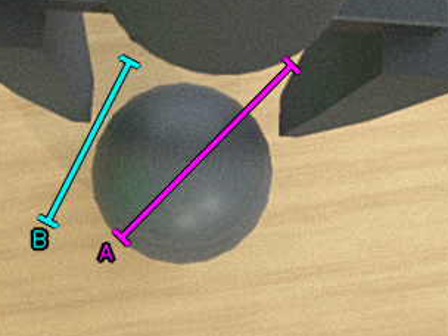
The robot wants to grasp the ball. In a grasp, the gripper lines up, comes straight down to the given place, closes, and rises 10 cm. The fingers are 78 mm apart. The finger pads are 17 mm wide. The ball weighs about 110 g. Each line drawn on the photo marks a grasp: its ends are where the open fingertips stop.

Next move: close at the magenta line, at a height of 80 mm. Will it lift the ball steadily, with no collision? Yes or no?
No
